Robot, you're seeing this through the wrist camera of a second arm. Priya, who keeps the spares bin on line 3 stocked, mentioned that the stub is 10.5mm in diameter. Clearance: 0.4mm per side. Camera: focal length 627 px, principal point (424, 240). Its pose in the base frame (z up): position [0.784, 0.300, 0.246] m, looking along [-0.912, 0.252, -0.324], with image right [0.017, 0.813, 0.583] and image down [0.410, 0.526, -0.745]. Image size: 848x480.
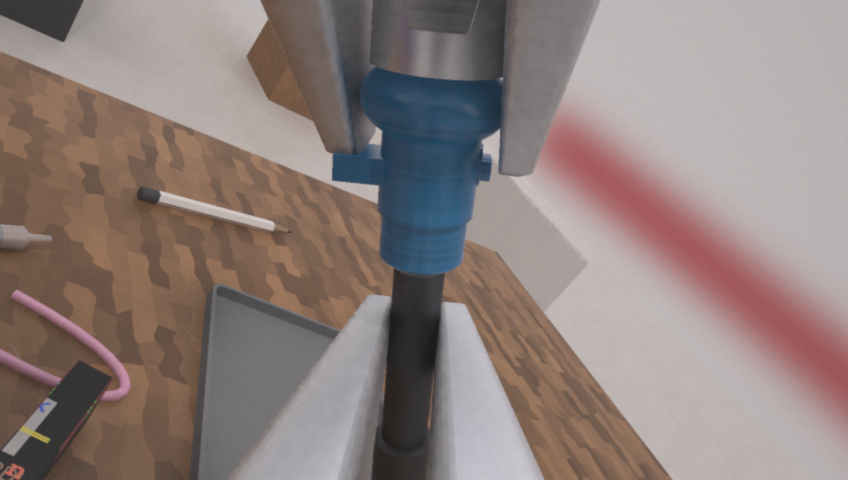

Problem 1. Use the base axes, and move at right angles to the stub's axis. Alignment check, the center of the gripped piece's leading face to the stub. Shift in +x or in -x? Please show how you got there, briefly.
Move right ≈ 0.0 mm, along [0.05, 0.86, 0.51]
Move away from the camera ≈ 8.0 mm, along [-1.00, 0.05, 0.03]
x: 0.0 × 0.05 + 8.0 × -1.0 = -8.0 mm
=> -x

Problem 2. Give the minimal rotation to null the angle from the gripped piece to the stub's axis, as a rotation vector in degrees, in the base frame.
[0, 0, 0]

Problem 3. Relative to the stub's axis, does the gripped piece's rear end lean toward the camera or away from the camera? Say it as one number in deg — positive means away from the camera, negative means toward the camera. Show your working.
If it were straight, the gripped piece would be seen about 65° from end-on
It's seen about 64° from end-on
Its rear end leans 65 - 64 = 1° toward the camera, so its leading end points away from the camera
=> -1

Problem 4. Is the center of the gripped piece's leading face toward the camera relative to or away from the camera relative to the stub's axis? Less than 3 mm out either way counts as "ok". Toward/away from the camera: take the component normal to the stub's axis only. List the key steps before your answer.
Leading end at (420, 255), stub at (419, 265)
Gap along the axis ≈ 6.1 mm
Pushed straight on, it lands at (418, 284)
Its miss has a component of 18.6 px toward the camera
Scale that way ≈ 2.33 px/mm
Offset = 18.6 / 2.33 = 8.0 mm
=> toward

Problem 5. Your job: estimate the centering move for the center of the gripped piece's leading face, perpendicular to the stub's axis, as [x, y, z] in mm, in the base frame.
[-8.0, 0.4, 0.2]

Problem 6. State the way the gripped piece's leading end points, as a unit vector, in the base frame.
[0.00, 0.51, -0.86]
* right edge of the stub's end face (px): (445, 268)
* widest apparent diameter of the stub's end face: 51 px
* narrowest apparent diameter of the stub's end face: 23 px
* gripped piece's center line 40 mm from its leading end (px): (441, 32)
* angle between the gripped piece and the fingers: 14 degrees
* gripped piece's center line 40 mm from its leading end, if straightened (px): (442, 32)
